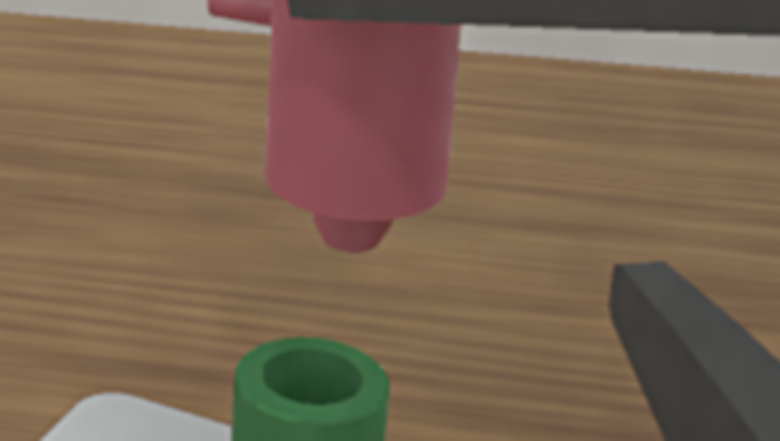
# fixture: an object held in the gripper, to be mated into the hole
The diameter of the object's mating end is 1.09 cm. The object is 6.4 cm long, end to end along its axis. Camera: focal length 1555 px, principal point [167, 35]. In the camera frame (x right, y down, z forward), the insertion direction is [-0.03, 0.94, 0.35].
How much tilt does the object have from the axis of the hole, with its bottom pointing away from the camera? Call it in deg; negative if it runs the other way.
0

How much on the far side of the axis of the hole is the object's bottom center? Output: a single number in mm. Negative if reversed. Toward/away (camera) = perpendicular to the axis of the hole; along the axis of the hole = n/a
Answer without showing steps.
23.3

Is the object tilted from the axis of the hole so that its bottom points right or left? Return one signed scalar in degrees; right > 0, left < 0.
0
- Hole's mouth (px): [312, 376]
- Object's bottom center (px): [350, 239]
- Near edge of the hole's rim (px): [309, 404]
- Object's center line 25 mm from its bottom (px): [362, 65]
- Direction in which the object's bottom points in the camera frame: [-0.02, 0.94, 0.35]
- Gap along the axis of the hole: 6.9 mm
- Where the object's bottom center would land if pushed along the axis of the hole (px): [346, 284]
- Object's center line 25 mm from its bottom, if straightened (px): [364, 65]
